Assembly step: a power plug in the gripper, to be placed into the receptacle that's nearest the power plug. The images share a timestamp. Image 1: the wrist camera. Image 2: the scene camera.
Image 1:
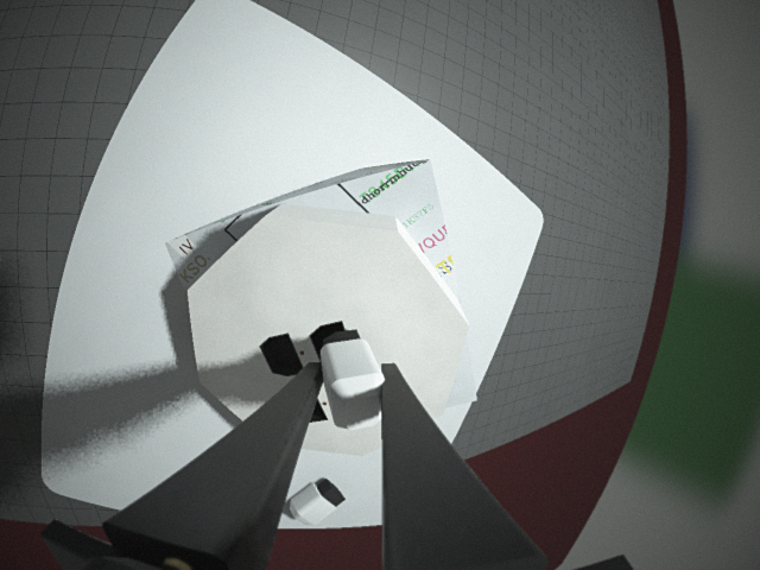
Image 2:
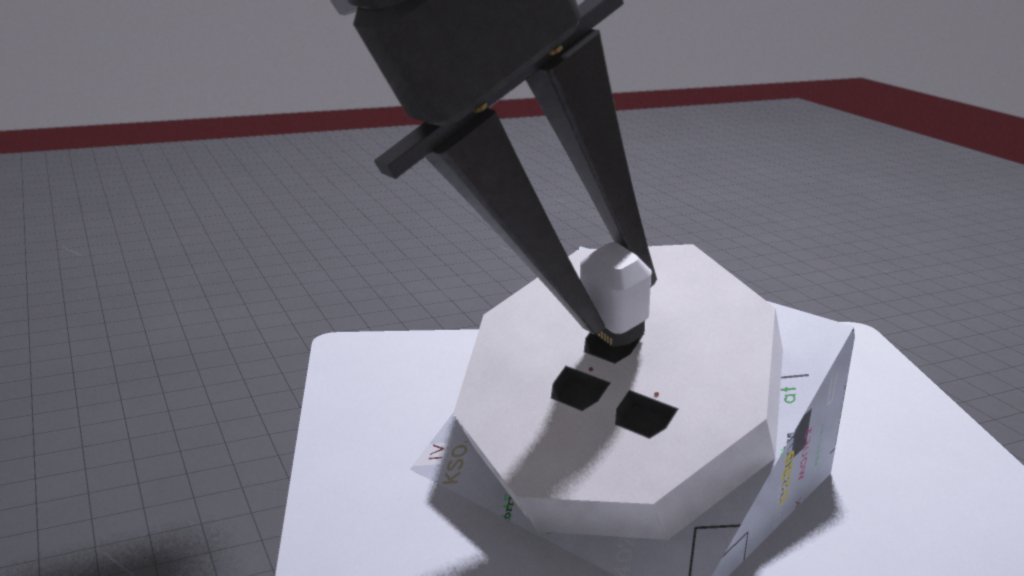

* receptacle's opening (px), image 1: [332, 346]
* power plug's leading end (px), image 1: [340, 351]
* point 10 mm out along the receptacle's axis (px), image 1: [329, 359]
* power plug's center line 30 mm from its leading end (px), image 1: [356, 397]
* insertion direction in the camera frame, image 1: [0.00, -0.39, 0.92]
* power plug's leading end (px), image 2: [613, 330]
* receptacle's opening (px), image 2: [609, 343]
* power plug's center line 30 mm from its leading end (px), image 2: [615, 272]
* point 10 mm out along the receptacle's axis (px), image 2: [603, 328]
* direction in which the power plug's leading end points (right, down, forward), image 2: [0.05, 0.78, 0.63]
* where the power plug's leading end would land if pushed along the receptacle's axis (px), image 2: [616, 336]
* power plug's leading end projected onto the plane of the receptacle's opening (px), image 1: [341, 345]

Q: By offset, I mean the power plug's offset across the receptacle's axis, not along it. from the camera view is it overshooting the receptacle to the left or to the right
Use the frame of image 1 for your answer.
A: to the right

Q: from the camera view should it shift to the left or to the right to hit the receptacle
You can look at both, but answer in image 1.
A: to the left

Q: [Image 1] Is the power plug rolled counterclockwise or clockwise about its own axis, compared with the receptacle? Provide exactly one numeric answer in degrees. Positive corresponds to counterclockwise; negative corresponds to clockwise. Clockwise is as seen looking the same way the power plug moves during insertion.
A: -15

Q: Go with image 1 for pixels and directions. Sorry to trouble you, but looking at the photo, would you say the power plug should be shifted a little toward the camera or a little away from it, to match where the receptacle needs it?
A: away
